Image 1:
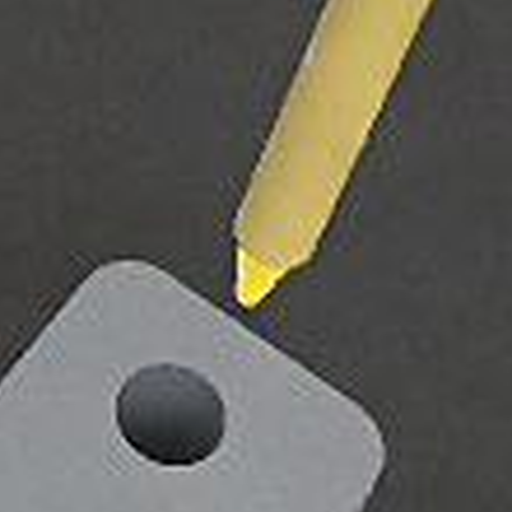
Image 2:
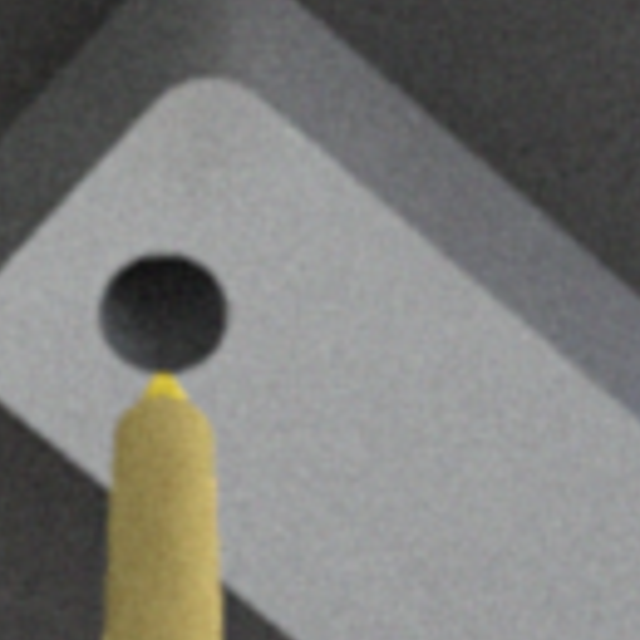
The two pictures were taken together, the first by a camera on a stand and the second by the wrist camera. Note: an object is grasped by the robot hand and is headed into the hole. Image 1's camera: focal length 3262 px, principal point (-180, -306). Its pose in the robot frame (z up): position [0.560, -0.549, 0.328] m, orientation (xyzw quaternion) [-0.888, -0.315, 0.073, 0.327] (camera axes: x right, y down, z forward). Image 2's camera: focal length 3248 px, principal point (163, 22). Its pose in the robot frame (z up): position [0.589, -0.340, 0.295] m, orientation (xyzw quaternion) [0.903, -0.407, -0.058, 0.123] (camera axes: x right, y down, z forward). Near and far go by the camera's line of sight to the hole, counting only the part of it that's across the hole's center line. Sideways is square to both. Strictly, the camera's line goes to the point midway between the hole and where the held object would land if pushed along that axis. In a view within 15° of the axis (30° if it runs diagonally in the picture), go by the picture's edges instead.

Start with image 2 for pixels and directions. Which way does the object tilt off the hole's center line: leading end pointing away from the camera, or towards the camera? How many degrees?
2° away
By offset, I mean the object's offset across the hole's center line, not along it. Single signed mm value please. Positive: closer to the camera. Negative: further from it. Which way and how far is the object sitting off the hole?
3
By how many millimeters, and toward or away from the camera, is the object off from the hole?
3 mm toward the camera.
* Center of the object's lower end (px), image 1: (238, 314)
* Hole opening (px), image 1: (171, 414)
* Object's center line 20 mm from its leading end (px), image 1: (287, 204)
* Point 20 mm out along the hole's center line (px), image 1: (206, 314)
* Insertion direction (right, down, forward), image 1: [-0.08, 0.63, 0.78]
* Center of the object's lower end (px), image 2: (163, 370)
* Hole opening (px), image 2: (163, 314)
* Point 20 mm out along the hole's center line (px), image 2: (162, 407)
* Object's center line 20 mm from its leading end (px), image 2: (163, 467)
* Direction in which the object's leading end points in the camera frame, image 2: [0.00, -0.23, 0.97]
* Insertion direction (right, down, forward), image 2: [0.00, -0.27, 0.96]
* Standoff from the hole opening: 20 mm
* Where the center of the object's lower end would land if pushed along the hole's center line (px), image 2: (164, 279)
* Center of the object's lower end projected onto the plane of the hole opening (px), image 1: (201, 414)
